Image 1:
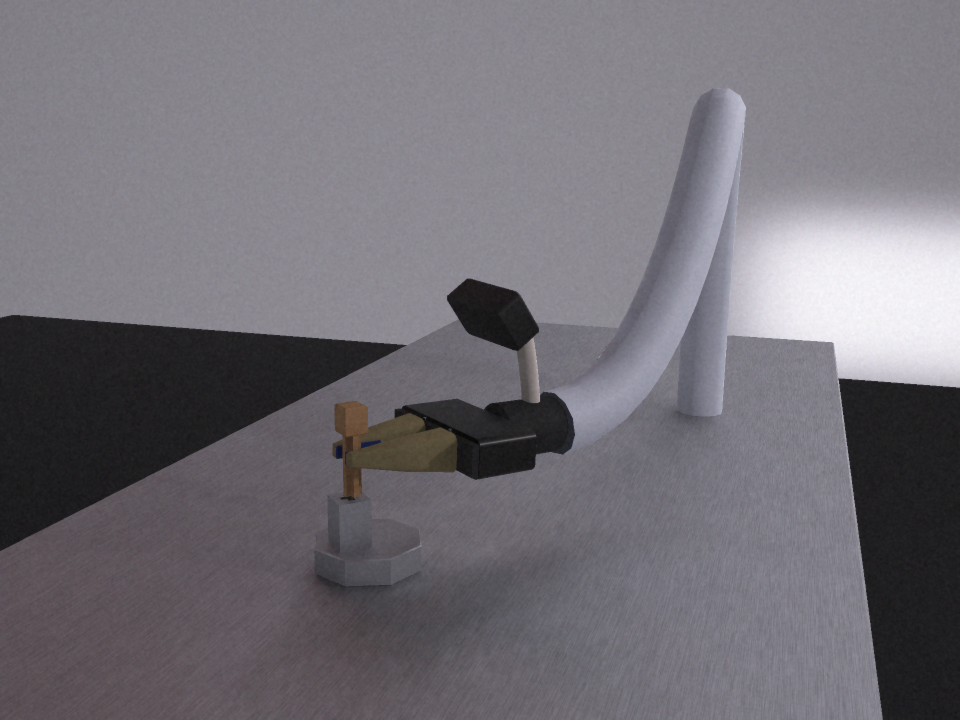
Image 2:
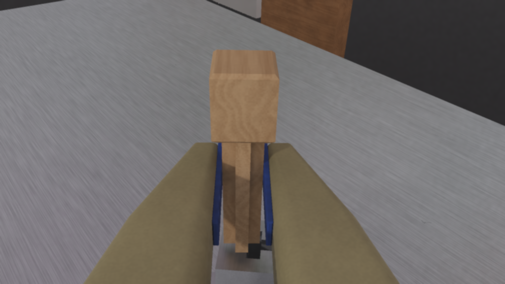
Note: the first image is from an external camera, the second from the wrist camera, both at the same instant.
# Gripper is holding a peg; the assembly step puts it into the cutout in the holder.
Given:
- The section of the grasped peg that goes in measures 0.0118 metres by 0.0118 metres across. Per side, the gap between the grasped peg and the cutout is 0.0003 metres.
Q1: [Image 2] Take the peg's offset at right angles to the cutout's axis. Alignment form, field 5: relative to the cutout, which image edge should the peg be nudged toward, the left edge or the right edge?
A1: Right edge

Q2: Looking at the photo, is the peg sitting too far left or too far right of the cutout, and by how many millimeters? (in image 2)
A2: Too far left, 4 mm

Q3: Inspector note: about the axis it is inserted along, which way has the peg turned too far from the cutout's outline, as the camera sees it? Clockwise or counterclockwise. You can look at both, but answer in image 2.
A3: counterclockwise

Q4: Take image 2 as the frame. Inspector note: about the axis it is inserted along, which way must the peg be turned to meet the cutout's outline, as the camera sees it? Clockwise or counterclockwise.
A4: clockwise

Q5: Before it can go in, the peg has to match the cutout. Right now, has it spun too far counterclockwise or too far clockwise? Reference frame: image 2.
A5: counterclockwise

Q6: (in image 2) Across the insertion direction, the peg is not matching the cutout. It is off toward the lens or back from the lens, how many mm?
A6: Toward the lens, 1 mm.
